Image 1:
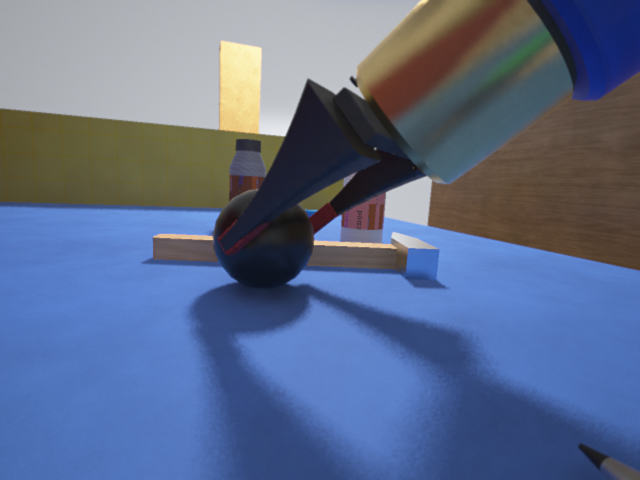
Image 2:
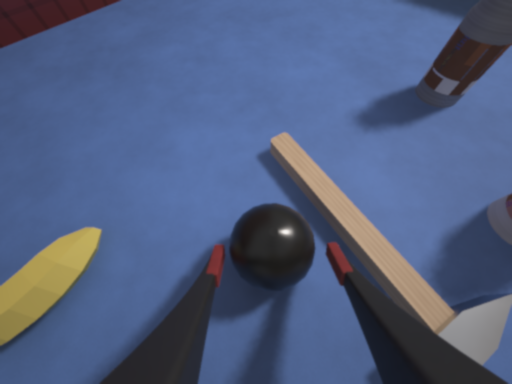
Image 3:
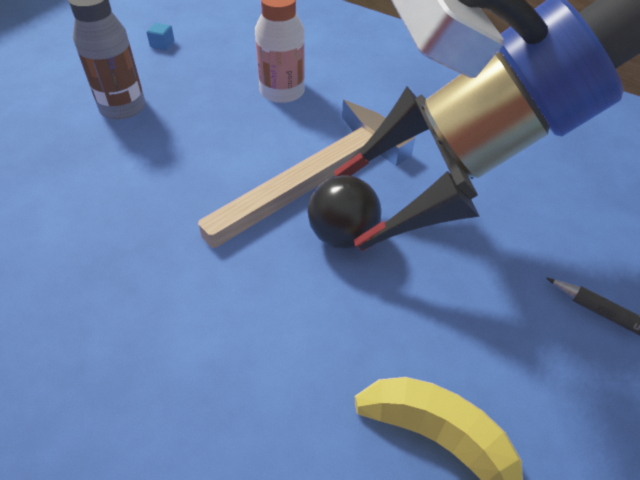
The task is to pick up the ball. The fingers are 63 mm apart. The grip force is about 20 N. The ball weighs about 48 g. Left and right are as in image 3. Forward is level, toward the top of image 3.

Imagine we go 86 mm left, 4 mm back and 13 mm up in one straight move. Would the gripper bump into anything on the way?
No.
